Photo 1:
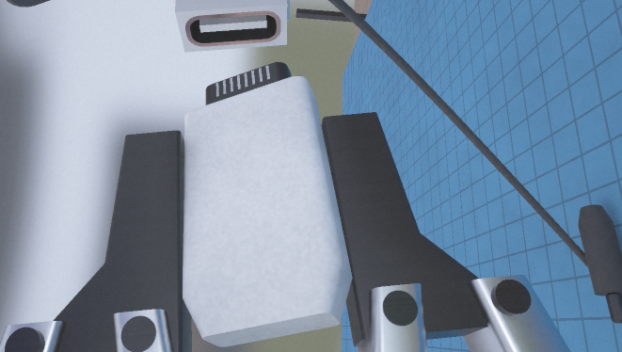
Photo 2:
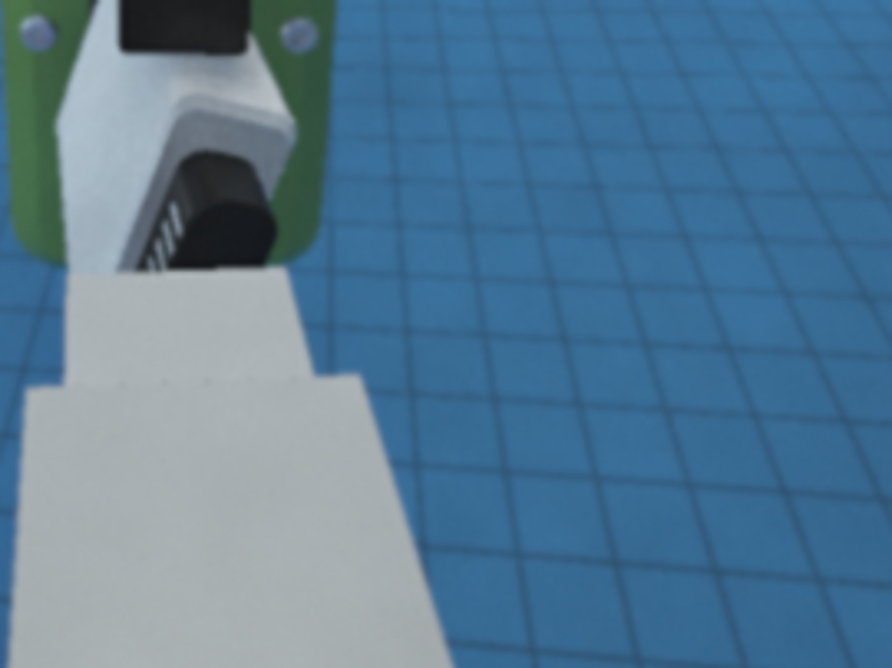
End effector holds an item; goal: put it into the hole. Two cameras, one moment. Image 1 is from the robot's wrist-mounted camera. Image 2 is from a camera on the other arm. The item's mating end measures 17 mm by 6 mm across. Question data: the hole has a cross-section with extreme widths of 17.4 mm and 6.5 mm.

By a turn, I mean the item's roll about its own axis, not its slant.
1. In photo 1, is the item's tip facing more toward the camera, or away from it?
Away
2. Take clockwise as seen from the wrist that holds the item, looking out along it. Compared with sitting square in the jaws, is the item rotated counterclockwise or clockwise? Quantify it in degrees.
19 deg counterclockwise
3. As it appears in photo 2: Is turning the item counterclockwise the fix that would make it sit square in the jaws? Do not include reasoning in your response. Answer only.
Yes
